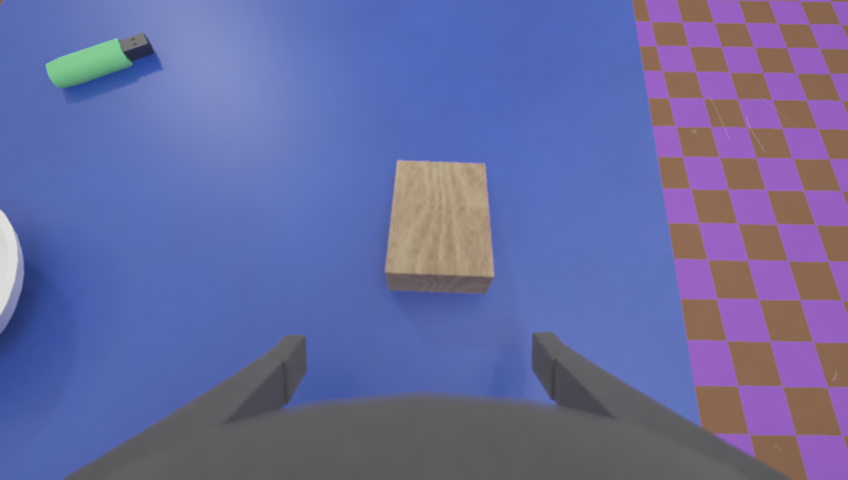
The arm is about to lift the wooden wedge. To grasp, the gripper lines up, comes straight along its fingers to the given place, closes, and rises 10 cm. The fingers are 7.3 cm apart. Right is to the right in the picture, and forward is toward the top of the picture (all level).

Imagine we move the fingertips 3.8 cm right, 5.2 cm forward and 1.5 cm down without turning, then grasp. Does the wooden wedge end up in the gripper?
No.
